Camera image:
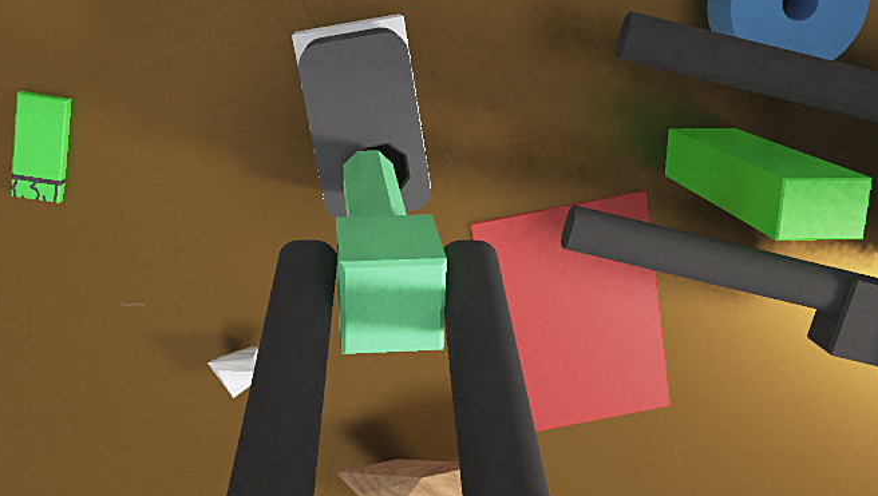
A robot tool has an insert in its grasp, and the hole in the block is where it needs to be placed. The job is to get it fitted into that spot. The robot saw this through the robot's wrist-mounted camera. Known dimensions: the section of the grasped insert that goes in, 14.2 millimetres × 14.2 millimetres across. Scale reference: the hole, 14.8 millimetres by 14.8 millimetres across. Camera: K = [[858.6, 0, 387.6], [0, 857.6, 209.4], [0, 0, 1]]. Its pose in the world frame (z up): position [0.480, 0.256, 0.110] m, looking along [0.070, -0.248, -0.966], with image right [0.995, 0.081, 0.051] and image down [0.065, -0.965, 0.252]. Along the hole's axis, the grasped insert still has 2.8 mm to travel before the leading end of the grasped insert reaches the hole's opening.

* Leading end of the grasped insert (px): (367, 174)
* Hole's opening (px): (381, 171)
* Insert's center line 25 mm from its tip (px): (374, 207)
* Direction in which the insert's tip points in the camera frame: [-0.09, -0.39, 0.92]
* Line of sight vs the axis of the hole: 12°
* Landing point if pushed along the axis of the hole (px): (367, 171)
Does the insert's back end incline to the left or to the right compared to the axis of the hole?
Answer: Right
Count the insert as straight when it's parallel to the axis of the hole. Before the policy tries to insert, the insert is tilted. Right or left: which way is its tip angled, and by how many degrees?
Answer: Left, 2 degrees
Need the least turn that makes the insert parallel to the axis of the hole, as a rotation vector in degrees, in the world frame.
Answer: [-8, -3, 0]
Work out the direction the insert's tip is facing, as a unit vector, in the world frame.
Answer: [-0.05, 0.14, -0.99]
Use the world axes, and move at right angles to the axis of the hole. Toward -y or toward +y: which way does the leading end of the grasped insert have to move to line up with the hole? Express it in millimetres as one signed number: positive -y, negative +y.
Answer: -1
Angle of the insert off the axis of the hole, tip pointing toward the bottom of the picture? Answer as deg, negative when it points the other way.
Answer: -8
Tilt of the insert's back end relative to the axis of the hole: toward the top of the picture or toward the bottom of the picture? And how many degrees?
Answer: 8° down
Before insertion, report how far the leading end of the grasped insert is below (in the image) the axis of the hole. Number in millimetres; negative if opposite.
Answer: 0
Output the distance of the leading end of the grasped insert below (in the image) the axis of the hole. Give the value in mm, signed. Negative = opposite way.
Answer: 0
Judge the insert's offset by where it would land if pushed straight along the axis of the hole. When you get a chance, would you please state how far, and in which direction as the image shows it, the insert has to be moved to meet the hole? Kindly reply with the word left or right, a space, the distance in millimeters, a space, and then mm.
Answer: right 4 mm
